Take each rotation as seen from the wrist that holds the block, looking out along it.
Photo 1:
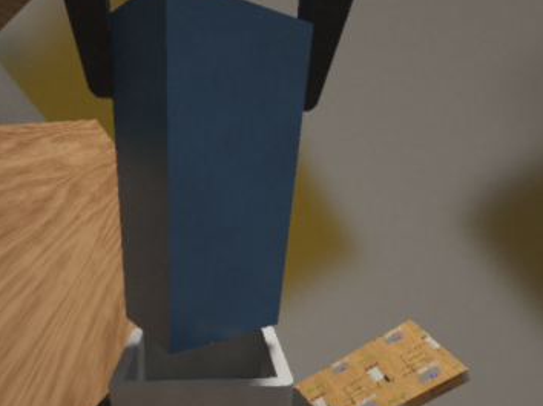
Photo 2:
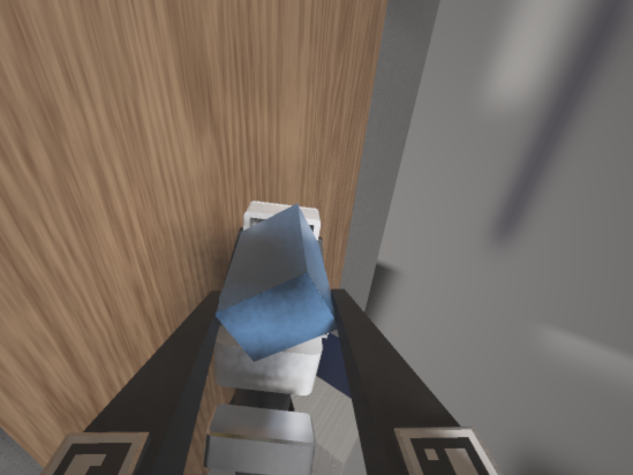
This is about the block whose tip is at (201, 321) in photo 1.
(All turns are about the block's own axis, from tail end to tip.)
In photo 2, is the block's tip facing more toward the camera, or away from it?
Away
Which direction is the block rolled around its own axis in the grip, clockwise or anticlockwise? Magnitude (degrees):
27 deg anticlockwise
